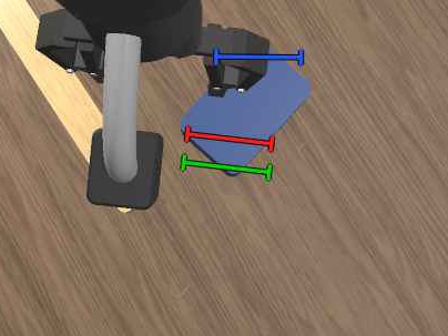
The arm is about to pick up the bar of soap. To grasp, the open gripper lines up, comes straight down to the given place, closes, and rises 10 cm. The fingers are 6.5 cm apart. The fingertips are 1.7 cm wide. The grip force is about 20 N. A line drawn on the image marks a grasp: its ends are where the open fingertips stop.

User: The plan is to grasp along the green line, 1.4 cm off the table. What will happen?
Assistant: It slips out as the fingers close.
